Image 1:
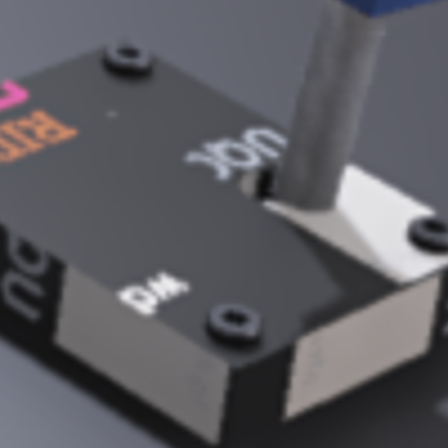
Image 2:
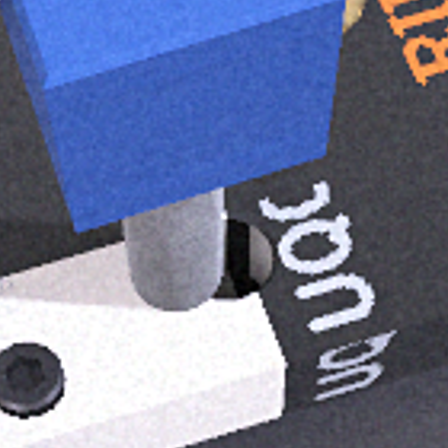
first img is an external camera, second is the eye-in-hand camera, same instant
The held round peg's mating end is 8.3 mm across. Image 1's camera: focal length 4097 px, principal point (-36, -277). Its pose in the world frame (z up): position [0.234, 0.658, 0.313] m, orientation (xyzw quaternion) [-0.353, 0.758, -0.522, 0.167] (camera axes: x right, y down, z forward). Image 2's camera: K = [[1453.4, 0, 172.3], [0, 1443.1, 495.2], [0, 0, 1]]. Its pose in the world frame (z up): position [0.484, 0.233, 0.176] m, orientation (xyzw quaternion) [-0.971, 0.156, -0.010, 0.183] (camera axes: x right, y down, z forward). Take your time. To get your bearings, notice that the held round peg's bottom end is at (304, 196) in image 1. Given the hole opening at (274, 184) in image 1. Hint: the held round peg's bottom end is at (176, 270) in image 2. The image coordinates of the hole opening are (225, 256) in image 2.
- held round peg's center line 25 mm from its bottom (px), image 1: (351, 18)
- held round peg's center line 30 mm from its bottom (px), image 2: (161, 92)
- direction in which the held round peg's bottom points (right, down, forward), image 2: [0.04, 0.26, 0.96]
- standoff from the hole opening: 1 mm
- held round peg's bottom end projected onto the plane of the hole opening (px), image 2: (176, 273)
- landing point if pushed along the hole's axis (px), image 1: (303, 200)

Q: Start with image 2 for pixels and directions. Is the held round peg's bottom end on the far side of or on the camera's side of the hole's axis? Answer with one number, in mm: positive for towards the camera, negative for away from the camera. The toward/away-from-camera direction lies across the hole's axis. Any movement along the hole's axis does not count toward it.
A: 2

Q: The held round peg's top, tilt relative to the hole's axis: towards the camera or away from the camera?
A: towards

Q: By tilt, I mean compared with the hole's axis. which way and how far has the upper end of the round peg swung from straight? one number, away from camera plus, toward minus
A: -6°

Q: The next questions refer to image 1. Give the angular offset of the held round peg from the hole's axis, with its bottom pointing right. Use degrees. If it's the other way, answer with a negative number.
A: -5

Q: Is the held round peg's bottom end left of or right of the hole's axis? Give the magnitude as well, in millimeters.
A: right, 4 mm

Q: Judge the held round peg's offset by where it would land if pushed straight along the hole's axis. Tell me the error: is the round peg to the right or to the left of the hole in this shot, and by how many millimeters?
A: To the right, 4 millimeters
